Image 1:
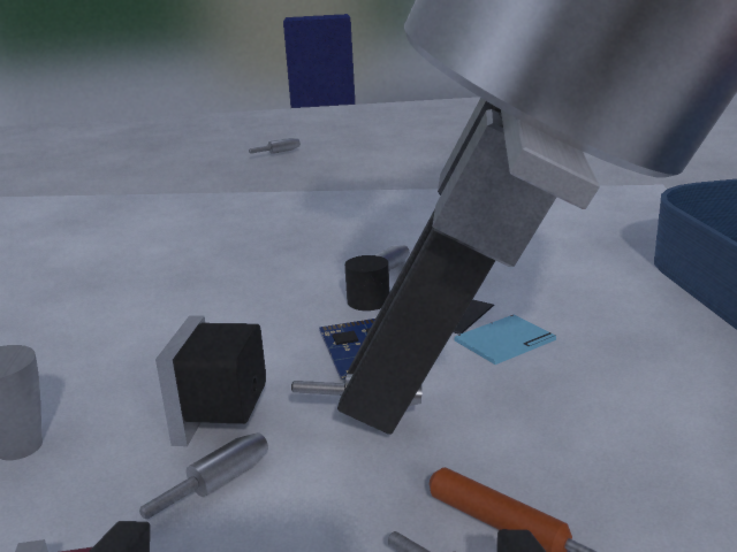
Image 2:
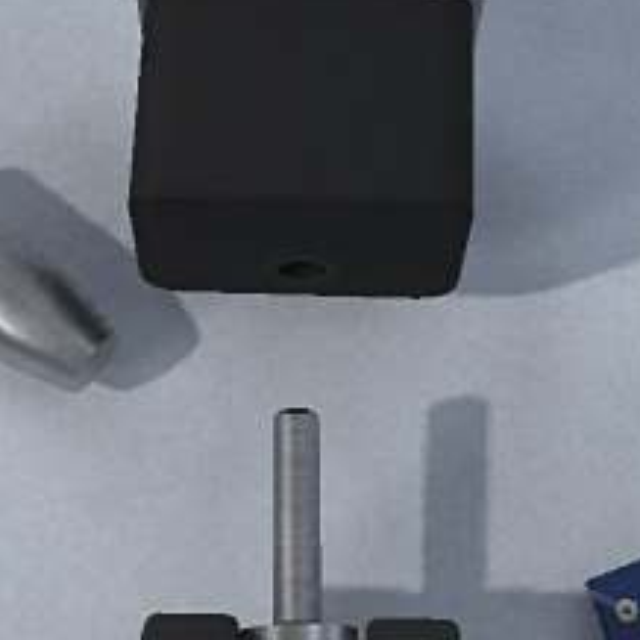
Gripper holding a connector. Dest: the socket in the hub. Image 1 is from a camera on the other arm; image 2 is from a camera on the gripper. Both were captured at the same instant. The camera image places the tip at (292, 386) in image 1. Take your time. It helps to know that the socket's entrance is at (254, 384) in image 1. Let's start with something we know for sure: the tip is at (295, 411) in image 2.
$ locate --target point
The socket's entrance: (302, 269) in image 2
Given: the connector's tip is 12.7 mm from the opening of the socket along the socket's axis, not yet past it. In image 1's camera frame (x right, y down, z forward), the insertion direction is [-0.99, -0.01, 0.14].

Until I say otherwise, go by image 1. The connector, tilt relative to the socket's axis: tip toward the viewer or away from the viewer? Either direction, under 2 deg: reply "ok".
toward
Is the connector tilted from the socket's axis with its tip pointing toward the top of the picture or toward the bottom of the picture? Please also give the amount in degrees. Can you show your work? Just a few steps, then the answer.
Tip at (292, 386)
30 mm back along its center line: (383, 391)
If it were straight, that would be at (382, 388)
The difference has a component of 2.6 px toward the bottom of the picture
At about 3.11 px/mm, that's 2.6 / 3.11 = 0.8 mm
Its tail end leans asin(0.8 / 30) = 2° that way, so its tip points toward the top of the picture
Answer: 2 deg up
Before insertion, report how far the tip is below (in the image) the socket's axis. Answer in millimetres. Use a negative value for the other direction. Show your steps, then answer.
Tip at (292, 386), socket at (254, 384)
Gap along the axis ≈ 12.7 mm
Pushed straight in, it lands at (254, 385)
Its miss has a component of 0.6 px toward the bottom of the picture
Scale that way ≈ 3.05 px/mm
Offset = 0.6 / 3.05 = 0.2 mm
Answer: 0.2
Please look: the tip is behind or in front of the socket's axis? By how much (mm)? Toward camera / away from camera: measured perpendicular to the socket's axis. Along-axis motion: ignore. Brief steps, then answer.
Image 1: tip at (292, 386), socket at (254, 384)
Image 2: tip at (295, 411), socket at (302, 269)
Let g be the gap along the axis, d the offset away from image 1's camera, and s the offset downward in image 1
s ≈ 0.2 mm
In image 1 it looks 12.2 mm out along the axis: 0.96 g + 0.28 d = 12.2
In image 2 it looks 0.0 mm across the axis (right is positive): 0.85 d - 0.53 s = 0.0
Solving: g = 12.7 mm, d = 0.1 mm
Answer: 0.1 mm behind
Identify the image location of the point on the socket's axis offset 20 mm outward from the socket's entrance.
(313, 386)
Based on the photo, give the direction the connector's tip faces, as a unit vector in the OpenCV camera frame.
[-1.00, -0.05, 0.07]
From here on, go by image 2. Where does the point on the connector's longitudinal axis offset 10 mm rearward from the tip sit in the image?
(296, 531)
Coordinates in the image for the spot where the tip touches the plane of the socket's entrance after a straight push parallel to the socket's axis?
(301, 270)
